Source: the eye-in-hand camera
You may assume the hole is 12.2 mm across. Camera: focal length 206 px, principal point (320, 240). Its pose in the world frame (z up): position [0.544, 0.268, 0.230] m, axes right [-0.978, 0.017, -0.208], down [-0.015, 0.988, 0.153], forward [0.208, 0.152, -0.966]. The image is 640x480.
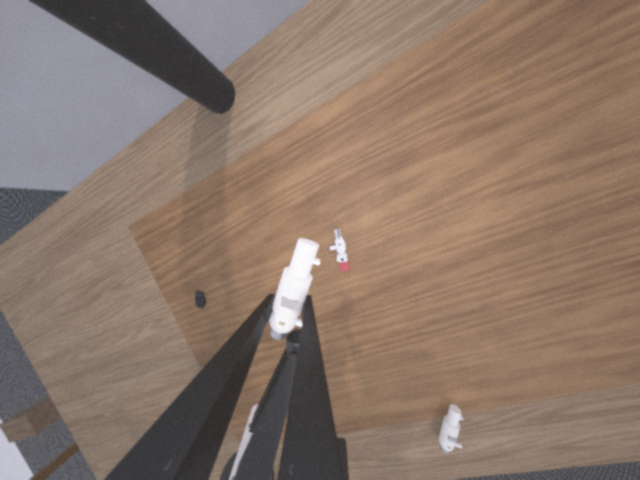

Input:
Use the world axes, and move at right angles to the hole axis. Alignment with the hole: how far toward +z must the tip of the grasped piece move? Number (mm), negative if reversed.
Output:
-3.2
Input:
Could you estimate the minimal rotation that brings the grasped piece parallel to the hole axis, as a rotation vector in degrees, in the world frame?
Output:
[-4, 2, 20]
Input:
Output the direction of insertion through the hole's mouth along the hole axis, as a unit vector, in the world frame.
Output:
[0.00, 1.00, -0.08]
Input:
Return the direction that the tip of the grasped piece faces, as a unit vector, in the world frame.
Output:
[0.34, 0.94, 0.00]
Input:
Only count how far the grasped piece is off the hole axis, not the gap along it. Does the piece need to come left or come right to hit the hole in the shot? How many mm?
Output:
Right, 12.6 mm
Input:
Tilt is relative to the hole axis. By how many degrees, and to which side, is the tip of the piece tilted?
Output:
20° to the left
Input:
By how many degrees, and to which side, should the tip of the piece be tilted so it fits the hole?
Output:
20° to the right
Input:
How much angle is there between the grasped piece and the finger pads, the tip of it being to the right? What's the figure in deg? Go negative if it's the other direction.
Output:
-17
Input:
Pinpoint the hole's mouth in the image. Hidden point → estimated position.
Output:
(297, 336)
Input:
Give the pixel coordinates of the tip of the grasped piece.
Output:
(278, 334)
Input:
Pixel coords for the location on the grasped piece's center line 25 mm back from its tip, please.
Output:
(289, 301)
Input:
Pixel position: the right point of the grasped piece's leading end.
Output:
(285, 335)
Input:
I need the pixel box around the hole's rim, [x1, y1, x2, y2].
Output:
[288, 330, 307, 342]
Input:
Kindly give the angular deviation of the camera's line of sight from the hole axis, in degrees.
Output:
52°
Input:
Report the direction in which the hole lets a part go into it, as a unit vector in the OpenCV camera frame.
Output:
[0.03, 0.97, 0.22]
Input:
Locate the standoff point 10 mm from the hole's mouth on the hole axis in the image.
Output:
(296, 322)
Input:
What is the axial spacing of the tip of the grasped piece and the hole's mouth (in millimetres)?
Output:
2.4 mm
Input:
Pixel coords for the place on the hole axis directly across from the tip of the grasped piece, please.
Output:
(297, 332)
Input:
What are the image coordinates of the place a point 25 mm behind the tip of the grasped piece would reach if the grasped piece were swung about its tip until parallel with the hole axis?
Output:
(274, 299)
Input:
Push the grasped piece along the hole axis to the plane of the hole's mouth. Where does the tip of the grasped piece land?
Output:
(278, 337)
